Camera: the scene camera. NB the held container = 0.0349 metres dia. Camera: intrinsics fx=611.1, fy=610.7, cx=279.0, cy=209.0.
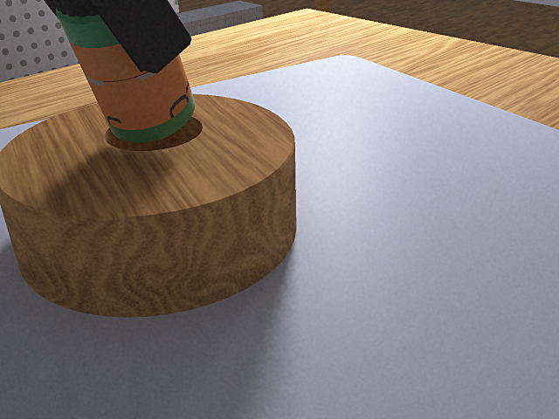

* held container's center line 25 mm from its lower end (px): (132, 64)
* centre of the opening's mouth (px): (154, 130)
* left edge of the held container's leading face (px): (116, 128)
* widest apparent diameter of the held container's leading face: 78 px
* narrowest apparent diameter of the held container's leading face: 44 px
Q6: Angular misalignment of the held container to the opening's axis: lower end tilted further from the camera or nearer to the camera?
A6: further
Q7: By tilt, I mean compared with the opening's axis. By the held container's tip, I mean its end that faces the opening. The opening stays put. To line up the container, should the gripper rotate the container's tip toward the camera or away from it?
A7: Rotate the tip 14° toward the camera.
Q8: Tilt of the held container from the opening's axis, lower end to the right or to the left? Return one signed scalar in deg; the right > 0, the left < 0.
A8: +11
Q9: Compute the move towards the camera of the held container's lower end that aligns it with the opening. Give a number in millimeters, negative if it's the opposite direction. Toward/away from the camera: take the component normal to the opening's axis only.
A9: -5.8
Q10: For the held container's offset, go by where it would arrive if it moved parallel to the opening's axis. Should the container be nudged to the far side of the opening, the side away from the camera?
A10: Yes
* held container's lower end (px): (154, 117)
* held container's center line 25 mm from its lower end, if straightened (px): (145, 55)
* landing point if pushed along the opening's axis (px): (156, 135)
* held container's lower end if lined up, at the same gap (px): (151, 112)
